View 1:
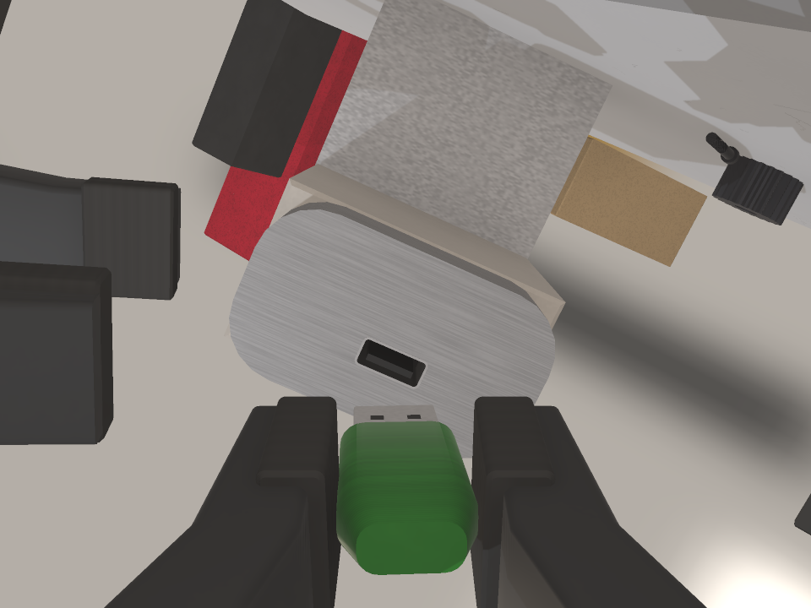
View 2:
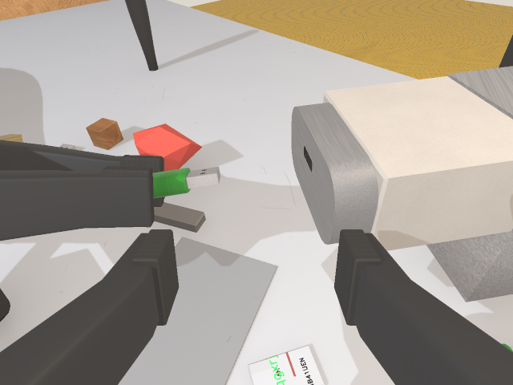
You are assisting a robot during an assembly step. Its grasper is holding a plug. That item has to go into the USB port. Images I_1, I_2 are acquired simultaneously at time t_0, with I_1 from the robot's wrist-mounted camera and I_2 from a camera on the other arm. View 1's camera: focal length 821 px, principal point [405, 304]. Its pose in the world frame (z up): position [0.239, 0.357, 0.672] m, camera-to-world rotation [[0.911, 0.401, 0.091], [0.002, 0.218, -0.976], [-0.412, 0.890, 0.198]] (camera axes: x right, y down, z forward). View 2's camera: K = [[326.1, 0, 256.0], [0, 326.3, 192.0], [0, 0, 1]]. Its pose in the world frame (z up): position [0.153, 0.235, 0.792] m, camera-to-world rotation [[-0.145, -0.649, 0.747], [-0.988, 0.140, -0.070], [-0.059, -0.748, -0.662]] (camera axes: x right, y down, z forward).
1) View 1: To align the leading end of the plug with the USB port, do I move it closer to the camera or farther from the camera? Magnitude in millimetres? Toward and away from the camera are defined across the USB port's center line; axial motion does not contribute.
Farther, 2.1 mm
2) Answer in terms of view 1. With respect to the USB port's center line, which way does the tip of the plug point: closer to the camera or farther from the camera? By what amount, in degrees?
Farther, 2.0°
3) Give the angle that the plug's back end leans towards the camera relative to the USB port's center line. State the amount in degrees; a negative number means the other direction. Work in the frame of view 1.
2.0
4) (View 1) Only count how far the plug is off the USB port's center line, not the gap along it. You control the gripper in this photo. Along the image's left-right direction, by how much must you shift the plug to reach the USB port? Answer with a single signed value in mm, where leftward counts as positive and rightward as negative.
+0.8 mm
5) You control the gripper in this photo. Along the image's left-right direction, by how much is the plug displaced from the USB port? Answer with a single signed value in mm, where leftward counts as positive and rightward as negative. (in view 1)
-0.8 mm
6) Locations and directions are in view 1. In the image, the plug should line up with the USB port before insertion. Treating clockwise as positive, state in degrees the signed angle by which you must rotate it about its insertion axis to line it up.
+24.3°
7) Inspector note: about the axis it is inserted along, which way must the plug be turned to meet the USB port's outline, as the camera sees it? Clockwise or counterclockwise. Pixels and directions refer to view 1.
clockwise
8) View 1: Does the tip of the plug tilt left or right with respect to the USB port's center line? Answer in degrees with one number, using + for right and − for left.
-3.2
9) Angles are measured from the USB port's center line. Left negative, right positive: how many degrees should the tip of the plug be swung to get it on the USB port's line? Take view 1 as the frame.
3.2°
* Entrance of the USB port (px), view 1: [391, 363]
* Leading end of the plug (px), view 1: [393, 419]
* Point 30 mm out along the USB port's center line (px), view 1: [388, 418]
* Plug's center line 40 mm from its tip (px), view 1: [411, 545]
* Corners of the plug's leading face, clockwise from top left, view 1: [353, 405], [433, 404], [433, 432], [354, 434]
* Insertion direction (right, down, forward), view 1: [0.00, -0.22, 0.98]
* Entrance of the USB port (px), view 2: [307, 158]
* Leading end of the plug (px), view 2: [218, 175]
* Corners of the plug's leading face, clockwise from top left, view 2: [218, 166], [220, 176], [219, 184], [216, 173]
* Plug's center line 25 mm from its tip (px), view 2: [156, 184]
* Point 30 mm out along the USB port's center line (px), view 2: [233, 168]
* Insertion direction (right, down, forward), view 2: [0.99, -0.14, 0.07]
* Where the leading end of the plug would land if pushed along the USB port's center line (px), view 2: [307, 162]
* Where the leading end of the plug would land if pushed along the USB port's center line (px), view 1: [396, 353]
